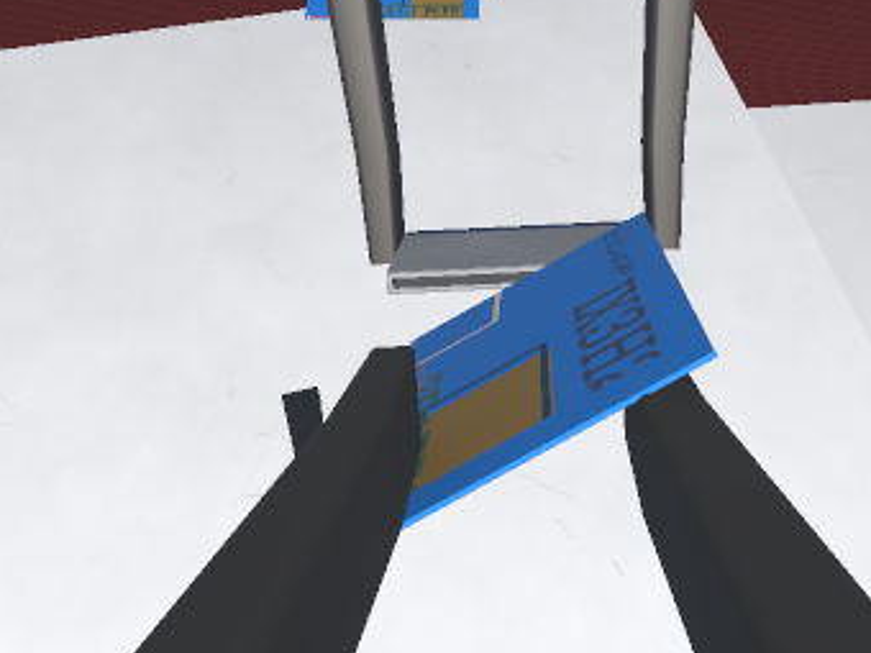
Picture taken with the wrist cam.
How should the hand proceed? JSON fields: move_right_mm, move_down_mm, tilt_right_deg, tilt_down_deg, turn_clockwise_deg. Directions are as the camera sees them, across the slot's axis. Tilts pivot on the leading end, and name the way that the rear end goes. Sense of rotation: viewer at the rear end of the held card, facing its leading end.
{"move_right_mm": -0.4, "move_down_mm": 1.8, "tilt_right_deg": 0, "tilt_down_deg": 0, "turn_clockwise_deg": 27}
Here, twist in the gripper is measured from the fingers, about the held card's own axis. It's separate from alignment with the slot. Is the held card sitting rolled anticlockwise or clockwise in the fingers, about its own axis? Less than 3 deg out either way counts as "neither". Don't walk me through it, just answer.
Anticlockwise
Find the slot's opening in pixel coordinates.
[525, 277]
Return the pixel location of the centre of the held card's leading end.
[526, 278]
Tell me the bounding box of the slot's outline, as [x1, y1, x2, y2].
[392, 265, 656, 289]
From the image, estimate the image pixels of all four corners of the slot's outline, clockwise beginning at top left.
[392, 278], [656, 265], [656, 275], [393, 289]
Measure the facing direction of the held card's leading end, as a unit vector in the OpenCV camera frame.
[-0.02, -0.15, 0.99]
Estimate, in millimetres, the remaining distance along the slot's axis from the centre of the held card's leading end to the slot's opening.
Unclear when looking along the axis: about 0 to 15 mm. A side view would help.
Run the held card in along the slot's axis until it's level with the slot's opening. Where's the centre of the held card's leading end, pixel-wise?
[526, 268]
